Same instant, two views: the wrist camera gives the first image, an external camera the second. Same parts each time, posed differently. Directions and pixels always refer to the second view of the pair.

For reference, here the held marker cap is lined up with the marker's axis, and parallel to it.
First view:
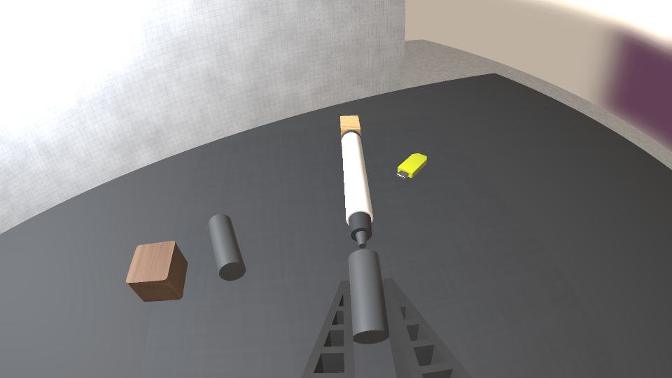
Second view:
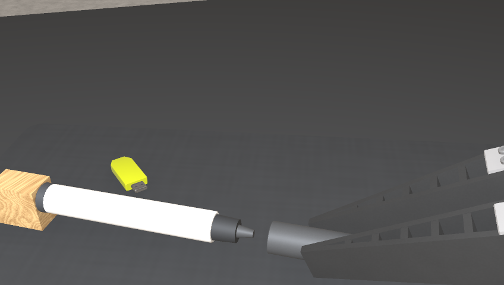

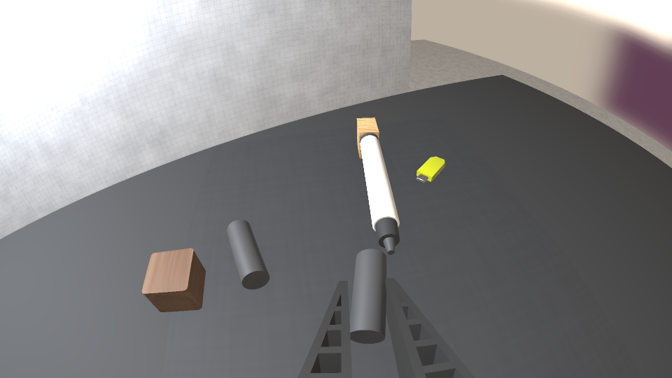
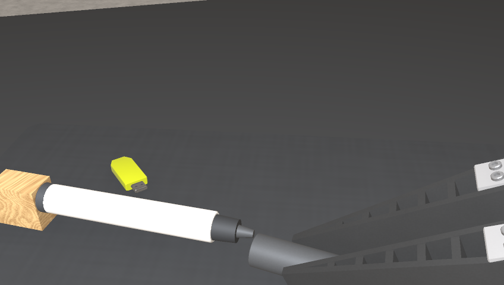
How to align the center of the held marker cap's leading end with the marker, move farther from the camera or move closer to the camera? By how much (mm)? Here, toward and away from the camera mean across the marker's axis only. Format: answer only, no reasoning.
8 mm farther

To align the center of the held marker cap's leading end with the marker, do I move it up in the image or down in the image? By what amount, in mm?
7 mm up

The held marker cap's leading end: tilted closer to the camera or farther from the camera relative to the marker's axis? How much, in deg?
5.6° farther

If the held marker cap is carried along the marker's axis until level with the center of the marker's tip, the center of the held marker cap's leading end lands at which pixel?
[247, 248]

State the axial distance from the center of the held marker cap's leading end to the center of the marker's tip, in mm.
4

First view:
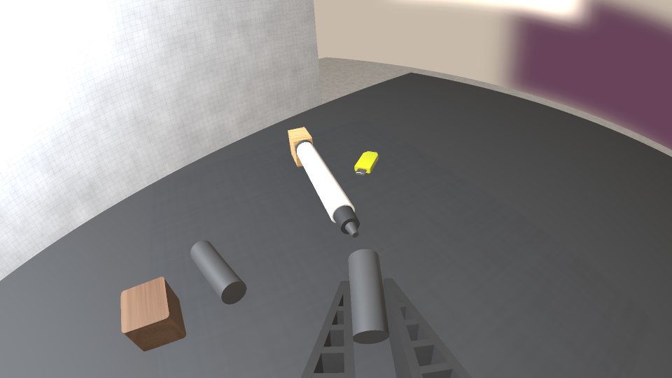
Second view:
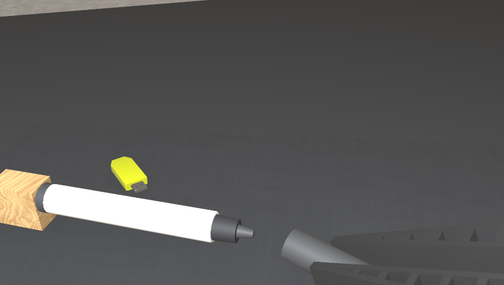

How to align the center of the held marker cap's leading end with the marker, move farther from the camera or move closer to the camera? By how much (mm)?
3 mm farther

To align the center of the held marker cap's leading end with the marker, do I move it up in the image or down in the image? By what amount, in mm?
2 mm up

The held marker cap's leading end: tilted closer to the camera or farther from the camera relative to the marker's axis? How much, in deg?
11.4° farther

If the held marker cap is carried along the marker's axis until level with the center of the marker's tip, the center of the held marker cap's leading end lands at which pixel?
[252, 237]

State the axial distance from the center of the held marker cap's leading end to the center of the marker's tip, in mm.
19

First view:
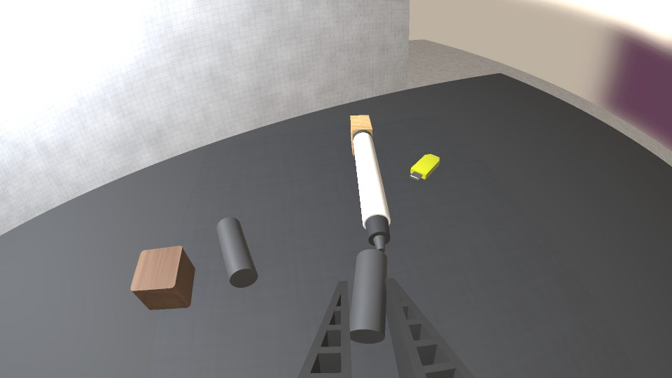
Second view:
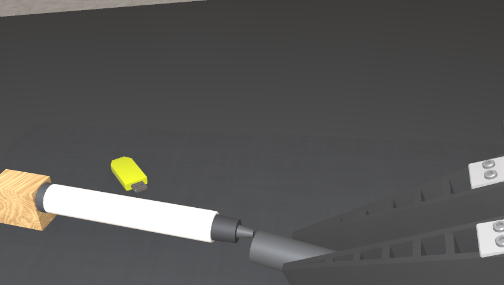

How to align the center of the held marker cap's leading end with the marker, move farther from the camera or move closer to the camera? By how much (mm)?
1 mm farther

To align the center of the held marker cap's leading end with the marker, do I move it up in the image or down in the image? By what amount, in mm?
6 mm up

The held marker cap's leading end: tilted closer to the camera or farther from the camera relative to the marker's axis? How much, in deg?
6.6° farther

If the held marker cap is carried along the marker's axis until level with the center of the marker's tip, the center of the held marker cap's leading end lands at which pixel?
[251, 245]

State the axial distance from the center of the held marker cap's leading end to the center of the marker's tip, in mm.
2

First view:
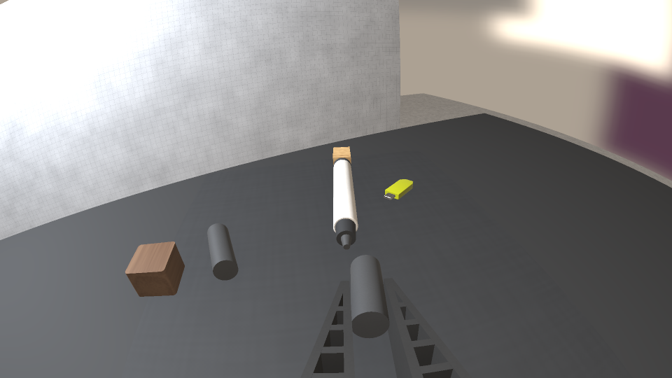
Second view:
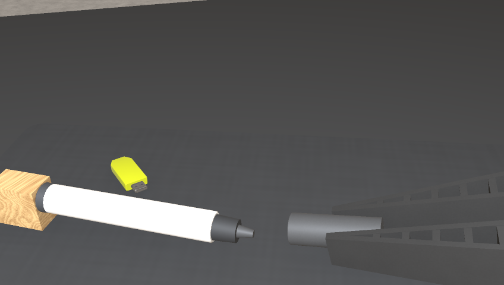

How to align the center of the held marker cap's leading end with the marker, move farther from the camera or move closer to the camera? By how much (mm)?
8 mm closer

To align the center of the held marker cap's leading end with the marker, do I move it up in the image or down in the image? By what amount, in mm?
6 mm down

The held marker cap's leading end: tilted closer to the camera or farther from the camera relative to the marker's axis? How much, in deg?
7.7° farther

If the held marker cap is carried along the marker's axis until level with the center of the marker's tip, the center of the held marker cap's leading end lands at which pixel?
[258, 222]

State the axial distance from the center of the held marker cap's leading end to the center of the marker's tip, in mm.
17

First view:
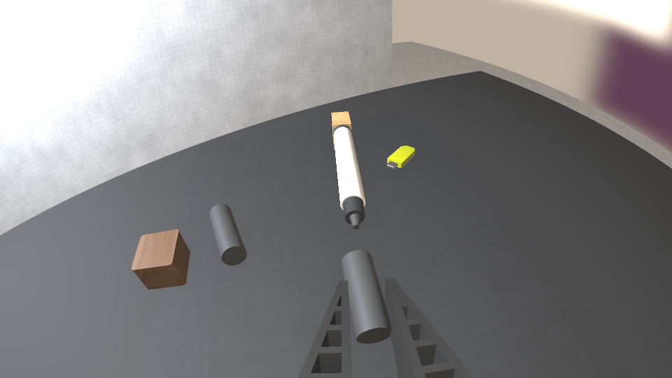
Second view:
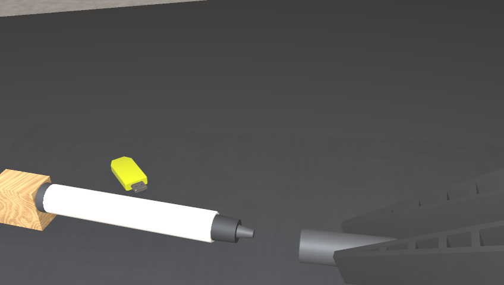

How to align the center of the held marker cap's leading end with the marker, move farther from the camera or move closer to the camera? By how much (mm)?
2 mm farther

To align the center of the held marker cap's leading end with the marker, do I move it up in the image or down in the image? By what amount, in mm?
2 mm up

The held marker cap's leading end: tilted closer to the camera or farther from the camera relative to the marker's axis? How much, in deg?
2.4° closer

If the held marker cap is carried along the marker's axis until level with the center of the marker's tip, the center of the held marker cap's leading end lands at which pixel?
[252, 237]

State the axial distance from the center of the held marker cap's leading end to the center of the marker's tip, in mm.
24
